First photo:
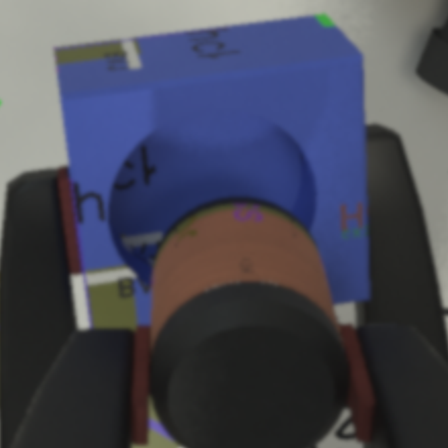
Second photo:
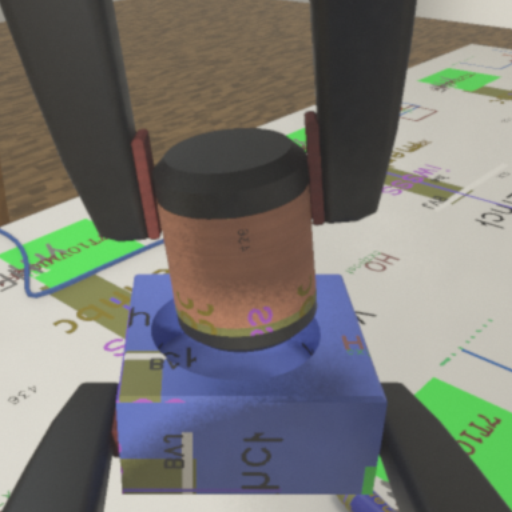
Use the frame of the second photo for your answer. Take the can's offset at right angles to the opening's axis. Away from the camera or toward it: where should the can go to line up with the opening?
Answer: Away from it
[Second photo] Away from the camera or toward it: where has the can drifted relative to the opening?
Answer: Toward it
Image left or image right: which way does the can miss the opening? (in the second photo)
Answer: Image right
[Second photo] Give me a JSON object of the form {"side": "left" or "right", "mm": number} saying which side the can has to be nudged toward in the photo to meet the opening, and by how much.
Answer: {"side": "left", "mm": 2.0}
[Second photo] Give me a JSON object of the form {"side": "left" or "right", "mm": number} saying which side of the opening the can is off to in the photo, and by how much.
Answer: {"side": "right", "mm": 2.0}
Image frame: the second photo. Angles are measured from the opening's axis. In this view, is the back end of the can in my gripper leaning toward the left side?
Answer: Yes
